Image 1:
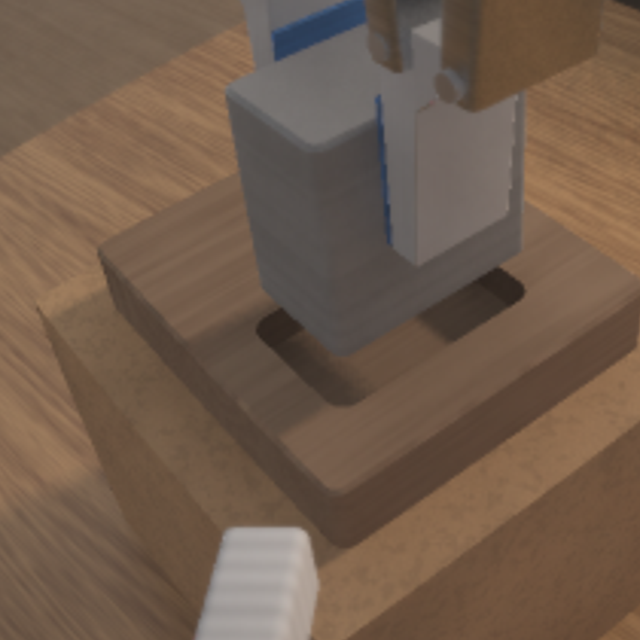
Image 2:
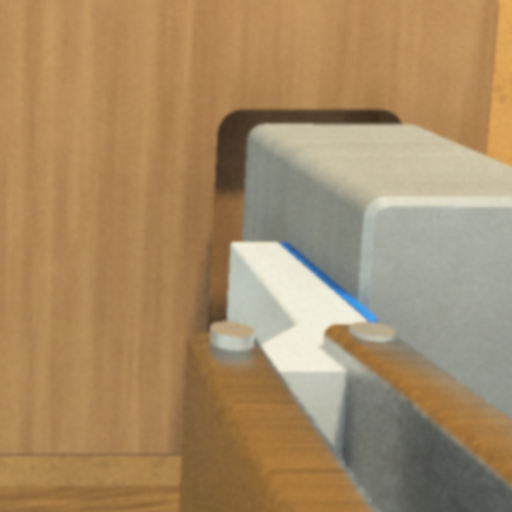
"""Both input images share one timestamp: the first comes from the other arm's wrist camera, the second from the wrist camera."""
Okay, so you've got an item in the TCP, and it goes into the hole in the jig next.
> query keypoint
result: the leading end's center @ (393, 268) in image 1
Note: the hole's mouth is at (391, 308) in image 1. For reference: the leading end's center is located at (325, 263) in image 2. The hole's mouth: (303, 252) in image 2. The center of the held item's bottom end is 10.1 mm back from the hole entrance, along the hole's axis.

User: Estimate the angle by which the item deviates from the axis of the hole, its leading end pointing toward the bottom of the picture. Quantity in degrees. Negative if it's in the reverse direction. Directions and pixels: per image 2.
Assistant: 0

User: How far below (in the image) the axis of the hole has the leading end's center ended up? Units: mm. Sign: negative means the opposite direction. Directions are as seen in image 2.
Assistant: -1.3

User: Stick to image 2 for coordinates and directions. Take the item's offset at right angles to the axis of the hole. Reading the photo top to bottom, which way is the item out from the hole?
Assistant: Toward the top

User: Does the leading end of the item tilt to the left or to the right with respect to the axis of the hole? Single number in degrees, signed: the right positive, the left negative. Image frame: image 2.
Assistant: 0
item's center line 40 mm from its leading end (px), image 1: (379, 98)
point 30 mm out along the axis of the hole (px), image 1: (381, 192)
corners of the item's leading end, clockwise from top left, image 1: (263, 287), (436, 192), (521, 251), (342, 359)
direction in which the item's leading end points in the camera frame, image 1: [0.02, 0.66, 0.75]
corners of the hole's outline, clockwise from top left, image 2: (218, 109), (405, 109), (385, 389), (204, 389)
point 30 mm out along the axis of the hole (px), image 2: (378, 314)
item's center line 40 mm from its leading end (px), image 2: (442, 359)
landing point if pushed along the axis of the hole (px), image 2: (303, 244)
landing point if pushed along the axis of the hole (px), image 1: (396, 305)
